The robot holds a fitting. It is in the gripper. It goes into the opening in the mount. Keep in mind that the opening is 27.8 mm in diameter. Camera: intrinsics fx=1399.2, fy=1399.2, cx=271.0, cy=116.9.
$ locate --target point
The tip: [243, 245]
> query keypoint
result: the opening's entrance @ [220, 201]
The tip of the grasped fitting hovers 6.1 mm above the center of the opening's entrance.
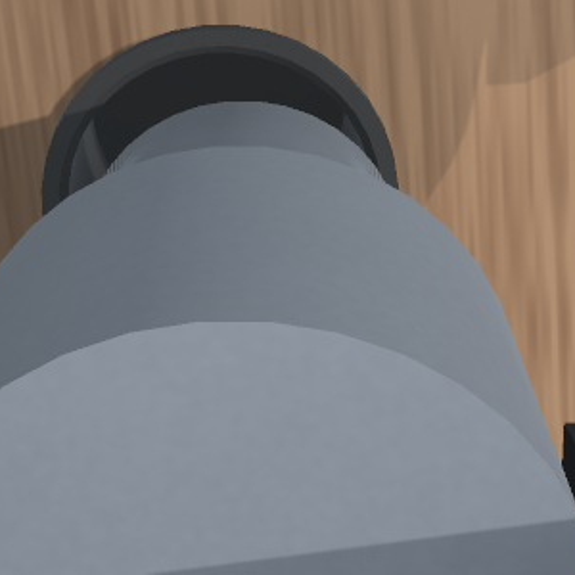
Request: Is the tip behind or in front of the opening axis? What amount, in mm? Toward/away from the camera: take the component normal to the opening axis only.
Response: 2 mm behind
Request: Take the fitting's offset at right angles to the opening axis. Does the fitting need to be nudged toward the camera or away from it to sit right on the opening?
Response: Toward it
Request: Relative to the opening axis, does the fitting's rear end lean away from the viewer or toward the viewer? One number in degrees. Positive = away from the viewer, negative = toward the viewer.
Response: 0
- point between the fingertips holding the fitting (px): [237, 524]
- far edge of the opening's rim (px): [226, 337]
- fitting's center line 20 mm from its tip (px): [241, 354]
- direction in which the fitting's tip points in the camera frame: [-0.01, -0.32, 0.95]
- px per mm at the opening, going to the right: 11.0
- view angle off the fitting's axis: 24°
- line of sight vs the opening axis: 22°
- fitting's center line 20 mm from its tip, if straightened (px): [249, 354]
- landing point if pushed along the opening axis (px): [241, 218]
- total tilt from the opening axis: 2°
